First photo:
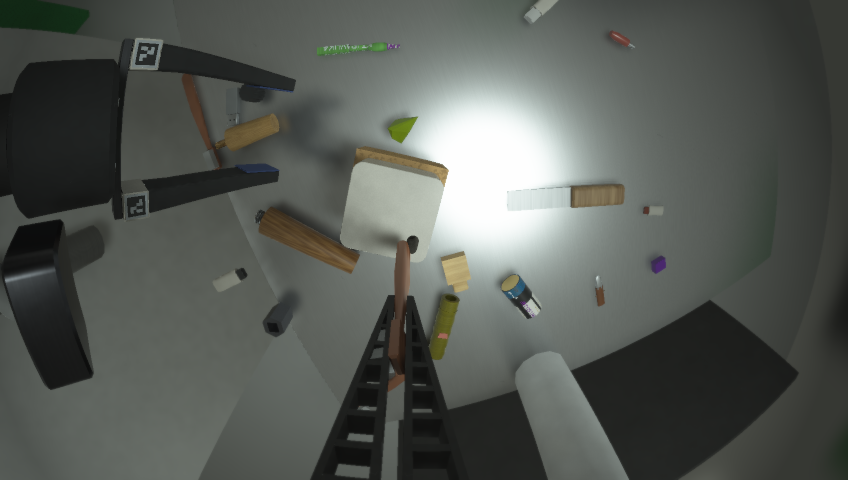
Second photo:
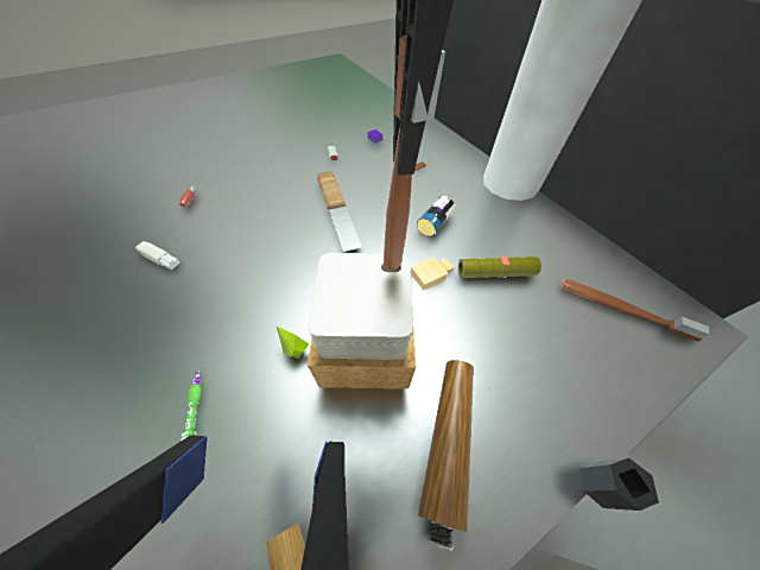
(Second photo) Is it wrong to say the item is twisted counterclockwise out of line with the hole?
No
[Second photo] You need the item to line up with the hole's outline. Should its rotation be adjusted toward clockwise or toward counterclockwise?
It should be adjusted toward clockwise.
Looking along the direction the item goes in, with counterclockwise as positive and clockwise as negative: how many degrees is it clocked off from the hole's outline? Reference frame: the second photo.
28°
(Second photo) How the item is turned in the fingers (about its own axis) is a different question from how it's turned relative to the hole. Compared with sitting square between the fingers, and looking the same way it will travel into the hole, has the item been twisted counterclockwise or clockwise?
counterclockwise
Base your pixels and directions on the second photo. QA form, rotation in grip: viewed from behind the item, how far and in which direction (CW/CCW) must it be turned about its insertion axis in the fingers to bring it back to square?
17° CW
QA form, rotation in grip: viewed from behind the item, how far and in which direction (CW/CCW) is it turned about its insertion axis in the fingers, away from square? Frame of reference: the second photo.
17° CCW
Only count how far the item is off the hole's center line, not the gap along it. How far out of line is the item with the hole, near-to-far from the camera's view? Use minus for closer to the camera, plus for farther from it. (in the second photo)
-6.0 mm
